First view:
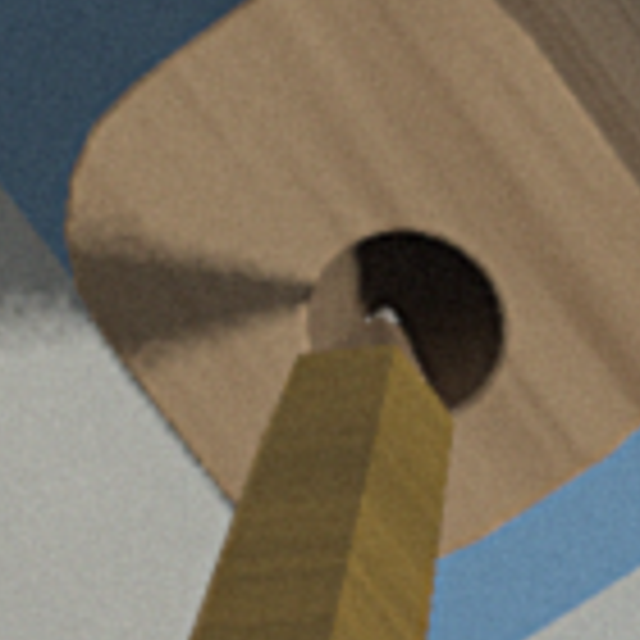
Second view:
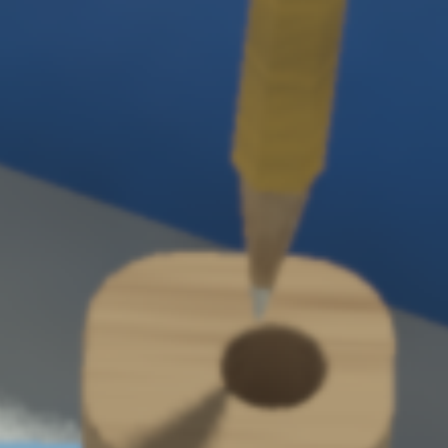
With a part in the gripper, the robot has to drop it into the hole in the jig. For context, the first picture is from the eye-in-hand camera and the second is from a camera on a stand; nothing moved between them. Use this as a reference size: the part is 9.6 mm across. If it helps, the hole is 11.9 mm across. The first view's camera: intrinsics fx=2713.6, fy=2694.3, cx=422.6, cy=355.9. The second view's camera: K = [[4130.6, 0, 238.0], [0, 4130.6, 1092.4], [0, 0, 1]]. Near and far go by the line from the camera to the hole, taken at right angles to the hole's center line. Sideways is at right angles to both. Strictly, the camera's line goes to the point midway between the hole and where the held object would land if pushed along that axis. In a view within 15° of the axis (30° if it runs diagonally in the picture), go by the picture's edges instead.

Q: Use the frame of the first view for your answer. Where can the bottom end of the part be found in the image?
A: (384, 317)
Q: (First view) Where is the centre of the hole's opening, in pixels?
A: (403, 327)
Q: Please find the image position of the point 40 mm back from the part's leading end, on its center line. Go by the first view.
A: (327, 550)
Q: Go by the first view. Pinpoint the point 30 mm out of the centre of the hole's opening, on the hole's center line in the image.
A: (313, 485)
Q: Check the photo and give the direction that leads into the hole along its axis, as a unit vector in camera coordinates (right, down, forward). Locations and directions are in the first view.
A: [0.14, -0.27, 0.95]
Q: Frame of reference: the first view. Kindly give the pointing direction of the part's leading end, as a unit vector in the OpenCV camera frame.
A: [0.05, -0.26, 0.96]
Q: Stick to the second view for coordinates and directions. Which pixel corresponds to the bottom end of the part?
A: (258, 316)
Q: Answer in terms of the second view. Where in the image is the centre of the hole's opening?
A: (272, 366)
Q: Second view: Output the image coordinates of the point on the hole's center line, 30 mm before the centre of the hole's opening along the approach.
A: (285, 178)
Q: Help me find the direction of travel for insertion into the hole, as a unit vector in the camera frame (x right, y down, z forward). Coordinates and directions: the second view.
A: [-0.04, 0.50, 0.86]
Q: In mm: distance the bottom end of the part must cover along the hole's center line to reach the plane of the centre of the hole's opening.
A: 7 mm
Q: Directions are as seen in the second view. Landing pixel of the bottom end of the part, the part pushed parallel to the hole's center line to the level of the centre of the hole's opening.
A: (255, 356)
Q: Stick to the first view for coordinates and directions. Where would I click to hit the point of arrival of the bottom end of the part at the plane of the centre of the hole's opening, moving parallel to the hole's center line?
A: (402, 289)
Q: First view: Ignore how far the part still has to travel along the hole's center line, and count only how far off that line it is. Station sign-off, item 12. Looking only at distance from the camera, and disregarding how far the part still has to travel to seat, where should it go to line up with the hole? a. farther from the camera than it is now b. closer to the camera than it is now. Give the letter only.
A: a
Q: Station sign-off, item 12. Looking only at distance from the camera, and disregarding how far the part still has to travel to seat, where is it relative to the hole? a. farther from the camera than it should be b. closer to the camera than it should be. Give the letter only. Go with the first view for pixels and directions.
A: b
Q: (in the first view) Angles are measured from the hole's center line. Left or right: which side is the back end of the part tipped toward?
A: Right
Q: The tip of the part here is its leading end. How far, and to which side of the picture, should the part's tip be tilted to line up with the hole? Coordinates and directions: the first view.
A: 4° to the right
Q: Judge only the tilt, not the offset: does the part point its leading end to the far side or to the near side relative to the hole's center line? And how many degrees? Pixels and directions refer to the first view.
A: Far side, 3°
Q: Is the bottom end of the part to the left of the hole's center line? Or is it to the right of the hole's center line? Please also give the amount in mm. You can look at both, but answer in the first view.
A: Left, 1 mm
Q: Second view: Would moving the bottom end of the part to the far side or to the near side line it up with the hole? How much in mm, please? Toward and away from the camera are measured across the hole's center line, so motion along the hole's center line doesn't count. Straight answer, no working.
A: Near side, 1 mm
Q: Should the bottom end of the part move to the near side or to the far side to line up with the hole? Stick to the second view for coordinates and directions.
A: Near side
